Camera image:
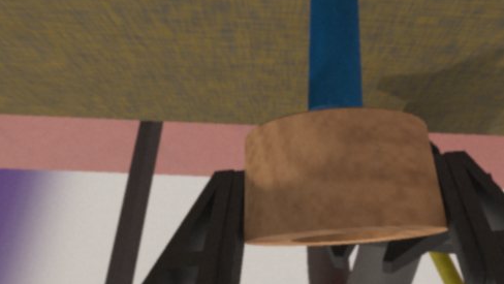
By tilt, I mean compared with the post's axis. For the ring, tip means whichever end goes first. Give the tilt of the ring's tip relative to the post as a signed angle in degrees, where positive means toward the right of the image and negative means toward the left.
-5°
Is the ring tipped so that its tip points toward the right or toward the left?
Its tip points toward the left.
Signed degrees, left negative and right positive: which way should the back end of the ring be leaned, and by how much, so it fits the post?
-5°
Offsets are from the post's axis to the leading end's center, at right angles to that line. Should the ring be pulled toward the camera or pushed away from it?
pushed
